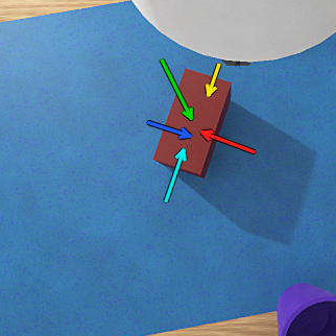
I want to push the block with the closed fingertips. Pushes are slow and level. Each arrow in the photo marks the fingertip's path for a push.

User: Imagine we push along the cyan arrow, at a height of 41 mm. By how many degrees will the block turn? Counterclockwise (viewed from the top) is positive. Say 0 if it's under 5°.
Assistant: 0
